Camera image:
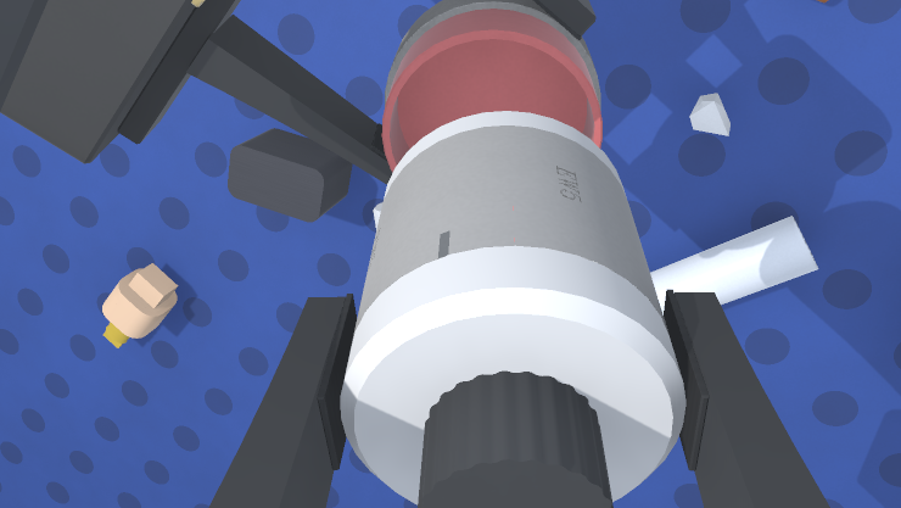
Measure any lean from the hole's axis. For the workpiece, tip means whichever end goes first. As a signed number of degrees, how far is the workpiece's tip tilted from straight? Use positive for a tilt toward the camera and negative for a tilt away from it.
+2°

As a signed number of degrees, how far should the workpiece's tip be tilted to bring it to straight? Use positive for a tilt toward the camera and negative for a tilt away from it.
-2°

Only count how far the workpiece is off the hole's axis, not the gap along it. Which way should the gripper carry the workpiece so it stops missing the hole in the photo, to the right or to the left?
It should carry it to the left.

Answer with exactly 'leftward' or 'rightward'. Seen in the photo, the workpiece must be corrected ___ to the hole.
leftward
